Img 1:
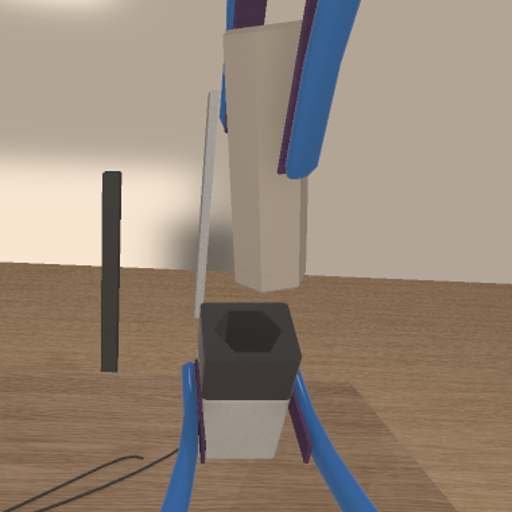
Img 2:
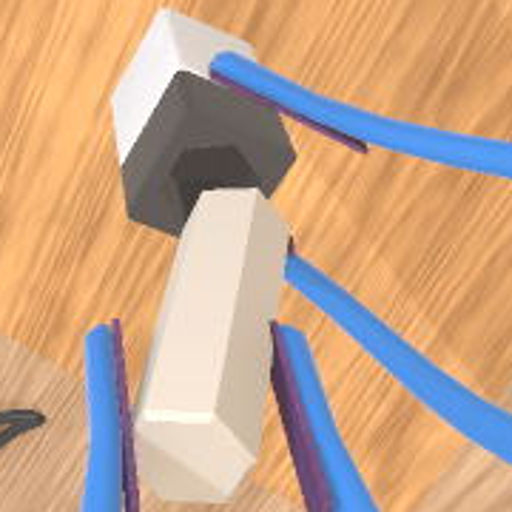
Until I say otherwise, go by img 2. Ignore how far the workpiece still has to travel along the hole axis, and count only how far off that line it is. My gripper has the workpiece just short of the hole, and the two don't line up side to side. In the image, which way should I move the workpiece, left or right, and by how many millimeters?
Left, 2.0 mm

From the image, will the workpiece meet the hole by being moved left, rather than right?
Yes

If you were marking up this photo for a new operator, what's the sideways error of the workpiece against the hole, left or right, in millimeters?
Right, 2.0 mm

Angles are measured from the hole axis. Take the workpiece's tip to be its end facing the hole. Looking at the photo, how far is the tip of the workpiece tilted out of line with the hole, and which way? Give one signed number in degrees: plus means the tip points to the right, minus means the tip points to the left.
15°

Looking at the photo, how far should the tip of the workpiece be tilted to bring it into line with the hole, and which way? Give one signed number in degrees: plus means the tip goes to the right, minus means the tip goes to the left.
-15°

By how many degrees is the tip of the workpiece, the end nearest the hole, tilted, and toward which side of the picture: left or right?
15° to the right

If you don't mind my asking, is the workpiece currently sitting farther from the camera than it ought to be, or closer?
closer

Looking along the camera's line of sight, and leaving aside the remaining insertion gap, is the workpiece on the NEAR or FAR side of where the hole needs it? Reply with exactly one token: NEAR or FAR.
NEAR

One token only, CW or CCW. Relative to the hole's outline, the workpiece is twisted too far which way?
CCW
